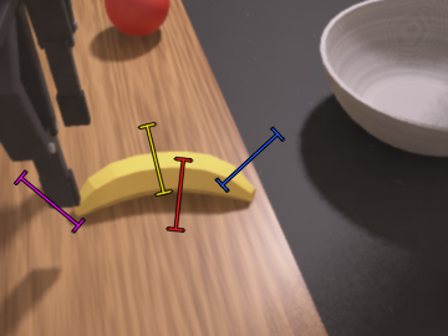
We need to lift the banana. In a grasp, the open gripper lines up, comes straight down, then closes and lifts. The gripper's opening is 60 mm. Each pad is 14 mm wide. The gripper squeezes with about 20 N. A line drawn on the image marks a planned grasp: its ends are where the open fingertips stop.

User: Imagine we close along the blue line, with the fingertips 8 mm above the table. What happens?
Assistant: A finger hits the banana on the way in.
